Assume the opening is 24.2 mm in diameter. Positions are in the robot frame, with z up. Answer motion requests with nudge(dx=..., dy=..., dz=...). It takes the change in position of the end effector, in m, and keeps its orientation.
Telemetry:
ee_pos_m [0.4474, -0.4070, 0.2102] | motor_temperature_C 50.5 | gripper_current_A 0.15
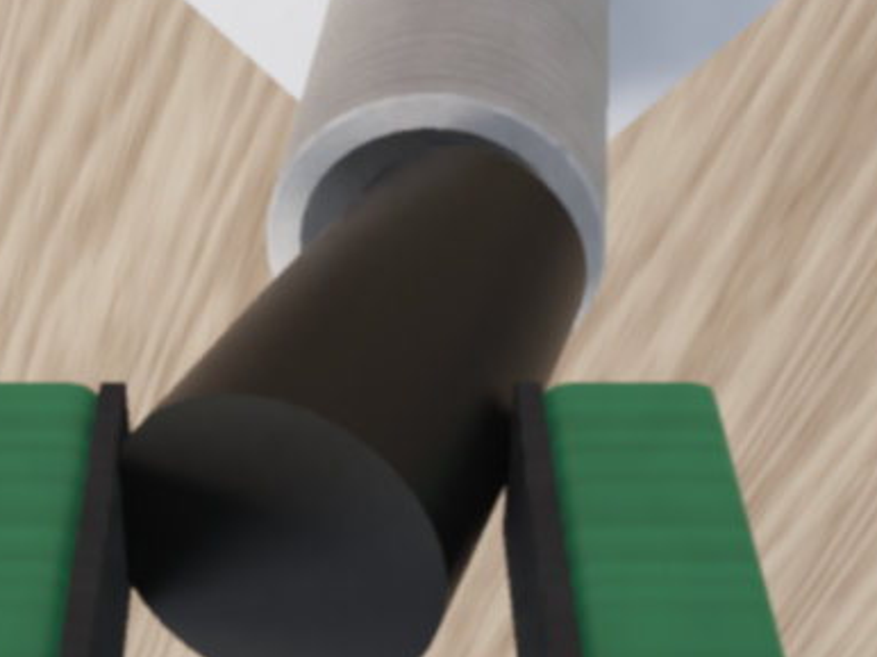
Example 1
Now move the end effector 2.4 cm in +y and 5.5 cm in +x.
nudge(dx=0.0550, dy=0.0240, dz=0.0000)
